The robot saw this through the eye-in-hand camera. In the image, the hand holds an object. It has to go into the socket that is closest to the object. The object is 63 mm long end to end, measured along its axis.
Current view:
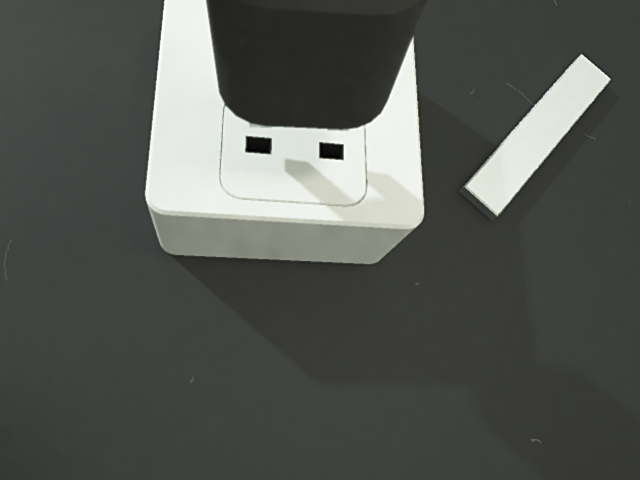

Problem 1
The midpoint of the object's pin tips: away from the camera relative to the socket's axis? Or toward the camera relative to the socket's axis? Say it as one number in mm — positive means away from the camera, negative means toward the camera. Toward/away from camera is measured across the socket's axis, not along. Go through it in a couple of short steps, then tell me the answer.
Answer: Tip at (299, 124), socket at (295, 148)
Gap along the axis ≈ 9.2 mm
Pushed straight in, it lands at (295, 139)
Its miss has a component of 8.5 px away from the camera
Scale that way ≈ 2.97 px/mm
Offset = 8.5 / 2.97 = 2.9 mm
Answer: 2.9
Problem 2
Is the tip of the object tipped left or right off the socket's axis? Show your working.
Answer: Tip at (299, 124)
30 mm back along its center line: (307, 59)
If it were straight, that would be at (318, 60)
The difference has a component of 11.3 px left
At about 4.31 px/mm, that's 11.3 / 4.31 = 2.6 mm
Its rear end leans asin(2.6 / 30) = 5° that way, so its tip points right
Answer: right
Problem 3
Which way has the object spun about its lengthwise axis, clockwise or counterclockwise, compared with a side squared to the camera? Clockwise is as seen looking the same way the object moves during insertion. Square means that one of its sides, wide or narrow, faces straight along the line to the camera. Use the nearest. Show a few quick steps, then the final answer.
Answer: Across its tip, its midline runs from (249, 121) to (348, 126)
Square to the camera, that would run from (250, 117) to (348, 130)
So it's rolled about 6° counterclockwise
Answer: counterclockwise
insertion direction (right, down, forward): [-0.18, 0.29, 0.94]
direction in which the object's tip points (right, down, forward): [-0.09, 0.30, 0.95]
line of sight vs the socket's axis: 28 deg
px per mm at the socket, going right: 3.4
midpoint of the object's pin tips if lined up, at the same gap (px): (300, 133)
